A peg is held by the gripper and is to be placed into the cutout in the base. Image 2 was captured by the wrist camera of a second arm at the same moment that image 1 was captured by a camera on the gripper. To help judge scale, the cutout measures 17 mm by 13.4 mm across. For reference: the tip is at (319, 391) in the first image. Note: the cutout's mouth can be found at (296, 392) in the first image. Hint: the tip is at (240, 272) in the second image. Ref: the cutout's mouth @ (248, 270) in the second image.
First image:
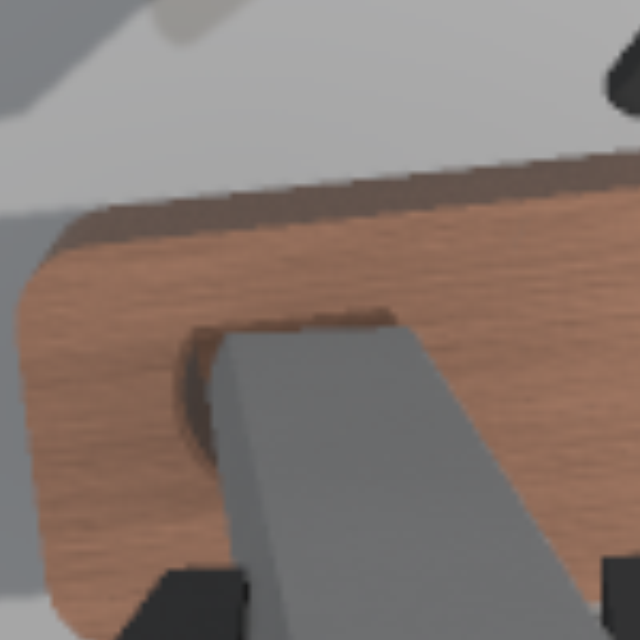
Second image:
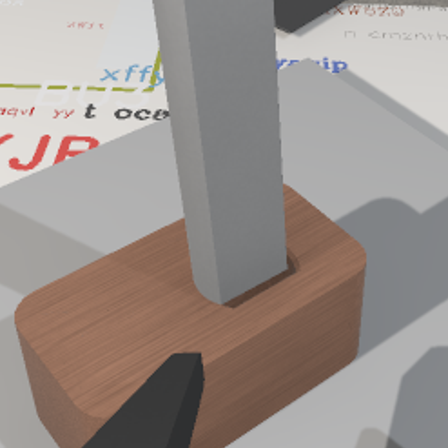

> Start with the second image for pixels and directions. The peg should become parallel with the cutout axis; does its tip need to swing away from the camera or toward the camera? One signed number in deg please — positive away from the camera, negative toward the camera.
-2

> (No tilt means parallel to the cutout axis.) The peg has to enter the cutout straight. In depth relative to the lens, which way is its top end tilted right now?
Toward the lens

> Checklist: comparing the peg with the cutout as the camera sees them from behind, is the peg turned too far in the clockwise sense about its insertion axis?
Yes

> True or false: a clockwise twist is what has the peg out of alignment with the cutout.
True

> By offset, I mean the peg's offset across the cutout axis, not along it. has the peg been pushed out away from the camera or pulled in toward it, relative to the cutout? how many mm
pulled in toward the camera, 1.0 mm

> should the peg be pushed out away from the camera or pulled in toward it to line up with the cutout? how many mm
pushed out away from the camera, 1.0 mm
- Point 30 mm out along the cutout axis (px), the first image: (295, 482)
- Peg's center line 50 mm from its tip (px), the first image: (380, 555)
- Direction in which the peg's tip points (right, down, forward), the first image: [-0.02, -0.04, 1.00]
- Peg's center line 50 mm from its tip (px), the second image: (216, 31)
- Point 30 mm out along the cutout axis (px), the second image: (246, 135)
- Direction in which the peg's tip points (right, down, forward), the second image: [0.01, 0.77, 0.64]
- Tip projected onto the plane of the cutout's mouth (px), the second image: (240, 275)
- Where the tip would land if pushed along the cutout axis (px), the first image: (319, 389)
